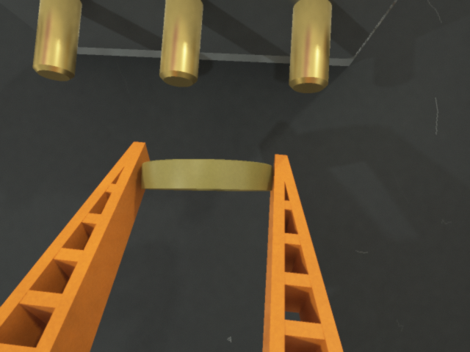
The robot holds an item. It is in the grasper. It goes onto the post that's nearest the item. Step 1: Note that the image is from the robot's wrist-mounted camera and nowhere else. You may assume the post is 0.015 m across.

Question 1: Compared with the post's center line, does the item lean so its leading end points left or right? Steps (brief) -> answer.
Leading end at [208, 165]
10 mm back along its center line: [207, 192]
If it were straight, that would be at [206, 192]
The difference has a component of 1.5 px right
At about 2.68 px/mm, that's 1.5 / 2.68 = 0.6 mm
Its back end leans asin(0.6 / 10) = 3° that way, so its leading end points left
So: left
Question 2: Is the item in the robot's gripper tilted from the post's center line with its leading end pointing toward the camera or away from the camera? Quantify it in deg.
0°
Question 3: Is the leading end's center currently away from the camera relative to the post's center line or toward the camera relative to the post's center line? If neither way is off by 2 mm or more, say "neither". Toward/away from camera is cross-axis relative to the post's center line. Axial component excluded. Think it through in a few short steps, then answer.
Leading end at [208, 165], post at [178, 81]
Gap along the axis ≈ 33.3 mm
Pushed straight on, it lands at [214, 79]
Its miss has a component of 6.3 px toward the camera
Scale that way ≈ 0.89 px/mm
Offset = 6.3 / 0.89 = 7.1 mm
So: toward
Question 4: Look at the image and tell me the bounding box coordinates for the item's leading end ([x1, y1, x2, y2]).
[142, 158, 272, 170]
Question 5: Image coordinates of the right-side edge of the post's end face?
[193, 83]
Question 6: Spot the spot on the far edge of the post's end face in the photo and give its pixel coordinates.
[178, 86]
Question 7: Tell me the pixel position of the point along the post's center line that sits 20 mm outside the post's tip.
[174, 131]
